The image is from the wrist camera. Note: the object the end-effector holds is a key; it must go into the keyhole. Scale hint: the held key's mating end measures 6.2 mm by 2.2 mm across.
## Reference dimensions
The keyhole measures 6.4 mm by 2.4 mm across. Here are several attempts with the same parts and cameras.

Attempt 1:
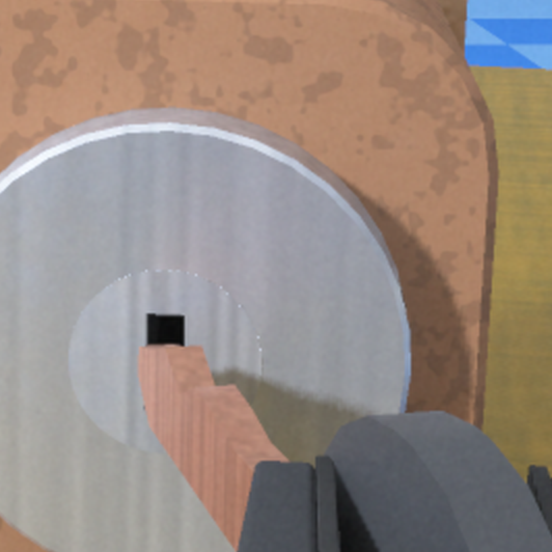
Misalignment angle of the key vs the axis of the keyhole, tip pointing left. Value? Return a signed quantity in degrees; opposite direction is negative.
+16.8
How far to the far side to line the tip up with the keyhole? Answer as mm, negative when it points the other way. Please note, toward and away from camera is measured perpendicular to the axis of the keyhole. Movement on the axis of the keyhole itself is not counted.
+1.5
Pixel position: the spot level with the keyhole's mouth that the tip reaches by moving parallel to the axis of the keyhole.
(159, 338)
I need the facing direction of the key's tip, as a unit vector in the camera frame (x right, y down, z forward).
[-0.22, -0.21, 0.95]
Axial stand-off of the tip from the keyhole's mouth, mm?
4.0 mm

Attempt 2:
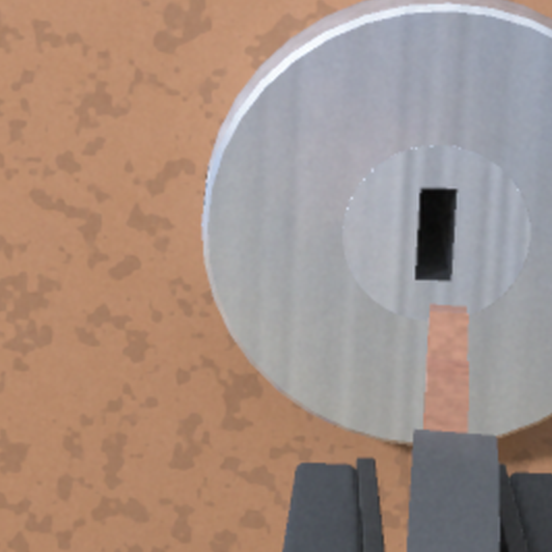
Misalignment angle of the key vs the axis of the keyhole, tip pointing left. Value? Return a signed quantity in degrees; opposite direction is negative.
-4.8
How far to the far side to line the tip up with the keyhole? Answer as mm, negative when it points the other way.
-1.6
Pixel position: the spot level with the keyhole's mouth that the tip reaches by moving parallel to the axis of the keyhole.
(433, 258)
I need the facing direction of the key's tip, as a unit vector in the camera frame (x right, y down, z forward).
[0.17, -0.28, 0.94]
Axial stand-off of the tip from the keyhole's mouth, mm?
11.1 mm

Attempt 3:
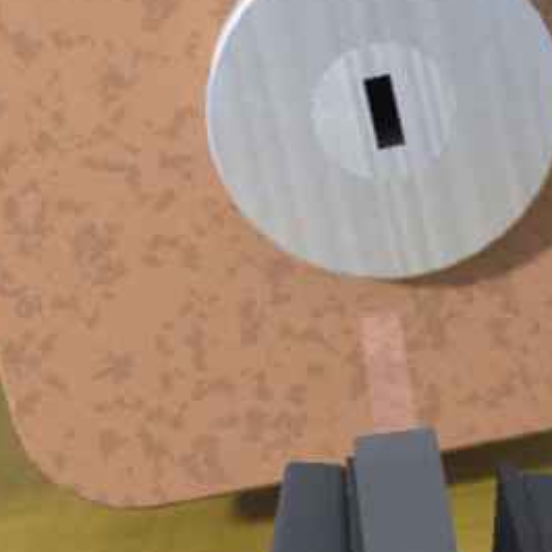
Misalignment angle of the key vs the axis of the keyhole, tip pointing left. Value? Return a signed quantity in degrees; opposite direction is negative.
+0.2
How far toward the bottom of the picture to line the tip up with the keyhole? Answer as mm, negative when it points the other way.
-0.5
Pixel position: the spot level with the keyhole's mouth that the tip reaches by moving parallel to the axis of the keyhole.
(352, 116)
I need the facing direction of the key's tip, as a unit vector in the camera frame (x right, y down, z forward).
[0.08, -0.27, 0.96]
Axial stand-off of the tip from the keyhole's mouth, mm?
Unclear from nearly end-on: about 40 to 58 mm. A look from the side would help.

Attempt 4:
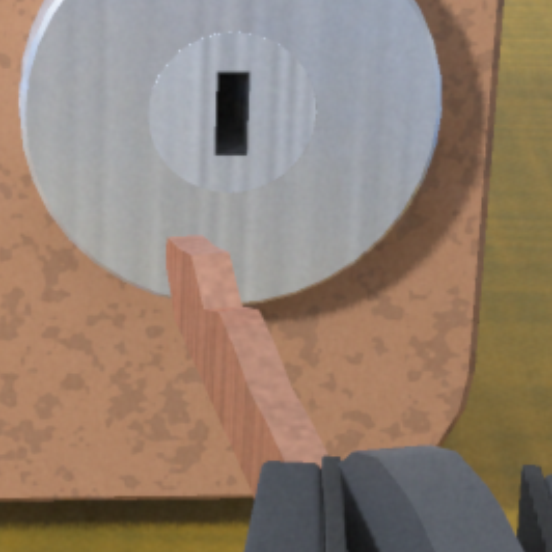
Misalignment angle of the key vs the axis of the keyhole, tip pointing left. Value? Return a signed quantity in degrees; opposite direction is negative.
+6.5
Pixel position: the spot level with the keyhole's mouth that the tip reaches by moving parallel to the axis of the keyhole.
(155, 115)
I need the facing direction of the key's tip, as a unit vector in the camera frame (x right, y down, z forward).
[-0.18, -0.39, 0.90]
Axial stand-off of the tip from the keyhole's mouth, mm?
25.9 mm

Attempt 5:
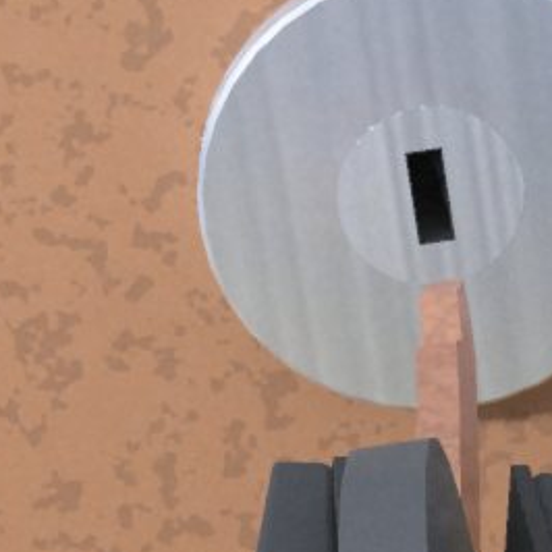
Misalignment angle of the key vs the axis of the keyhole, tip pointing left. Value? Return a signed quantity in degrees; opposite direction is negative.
-5.4
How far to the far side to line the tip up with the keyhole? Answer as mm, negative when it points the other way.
-2.6
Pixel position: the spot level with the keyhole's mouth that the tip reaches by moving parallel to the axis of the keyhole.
(432, 234)
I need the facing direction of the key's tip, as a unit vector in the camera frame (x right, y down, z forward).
[0.17, -0.32, 0.93]
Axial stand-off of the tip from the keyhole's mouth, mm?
12.1 mm

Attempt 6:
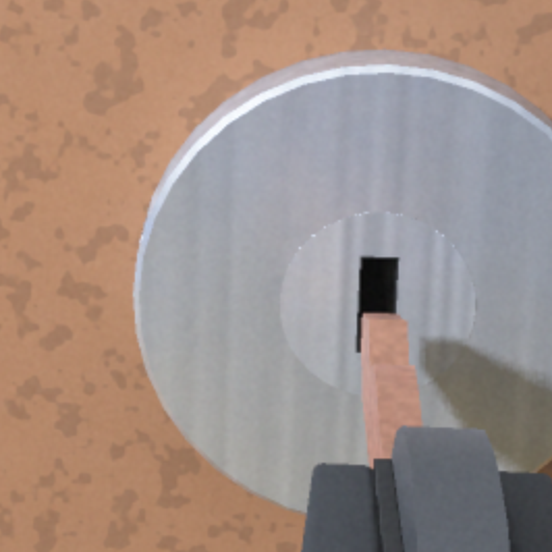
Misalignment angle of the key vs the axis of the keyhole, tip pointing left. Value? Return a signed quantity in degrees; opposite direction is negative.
0.0
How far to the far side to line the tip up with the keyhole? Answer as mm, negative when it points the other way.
0.0
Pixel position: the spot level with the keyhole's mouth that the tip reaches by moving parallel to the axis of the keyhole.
(377, 305)
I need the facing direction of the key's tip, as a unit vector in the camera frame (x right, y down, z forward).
[0.09, -0.26, 0.96]
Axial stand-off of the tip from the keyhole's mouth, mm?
4.0 mm

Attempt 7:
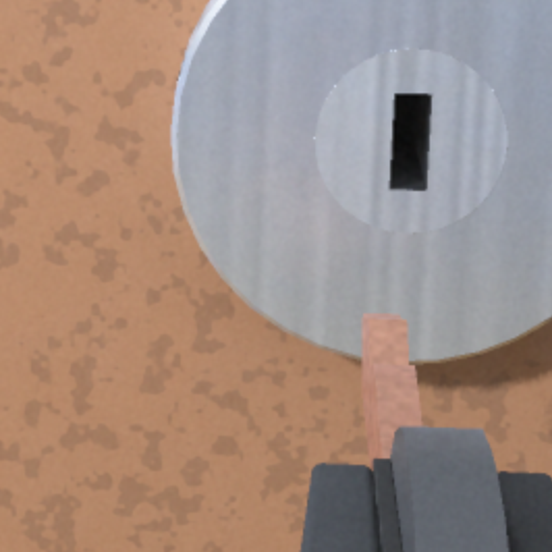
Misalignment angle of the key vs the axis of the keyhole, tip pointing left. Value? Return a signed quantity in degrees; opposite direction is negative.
0.0
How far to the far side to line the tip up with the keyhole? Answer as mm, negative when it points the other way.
-8.6
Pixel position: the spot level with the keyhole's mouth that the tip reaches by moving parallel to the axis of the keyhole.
(373, 278)
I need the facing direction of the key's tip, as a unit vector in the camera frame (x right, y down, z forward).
[0.09, -0.26, 0.96]
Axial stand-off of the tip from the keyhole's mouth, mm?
9.3 mm

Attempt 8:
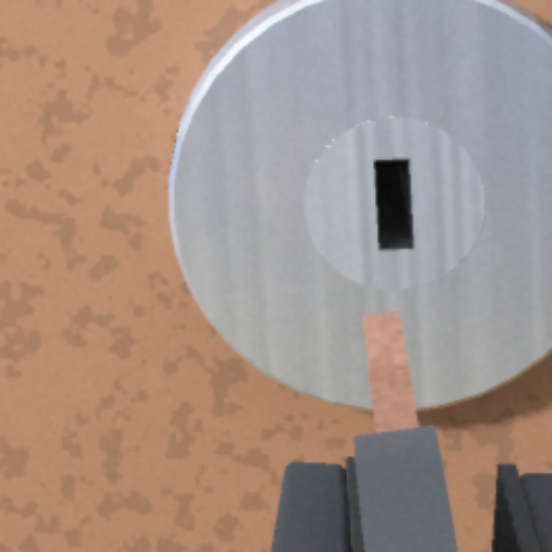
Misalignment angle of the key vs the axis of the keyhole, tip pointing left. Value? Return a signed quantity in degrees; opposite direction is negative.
0.0
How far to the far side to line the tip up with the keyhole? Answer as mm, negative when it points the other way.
-2.8
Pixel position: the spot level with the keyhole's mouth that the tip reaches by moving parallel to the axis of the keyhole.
(371, 247)
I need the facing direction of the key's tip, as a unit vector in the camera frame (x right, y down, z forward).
[0.09, -0.26, 0.96]
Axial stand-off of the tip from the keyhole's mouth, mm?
15.5 mm
